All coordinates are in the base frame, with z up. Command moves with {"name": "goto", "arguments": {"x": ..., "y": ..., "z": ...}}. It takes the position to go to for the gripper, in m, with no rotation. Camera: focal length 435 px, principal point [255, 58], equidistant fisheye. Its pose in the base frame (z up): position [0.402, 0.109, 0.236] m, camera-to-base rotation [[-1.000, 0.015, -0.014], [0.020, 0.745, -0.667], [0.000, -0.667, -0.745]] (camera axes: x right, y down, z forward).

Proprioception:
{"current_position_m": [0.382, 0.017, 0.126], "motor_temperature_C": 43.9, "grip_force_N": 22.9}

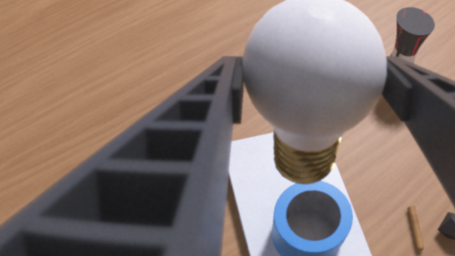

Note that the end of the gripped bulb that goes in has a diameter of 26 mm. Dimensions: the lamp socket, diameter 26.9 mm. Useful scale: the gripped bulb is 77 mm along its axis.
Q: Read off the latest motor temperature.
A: 43.9 C
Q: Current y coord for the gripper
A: 0.017
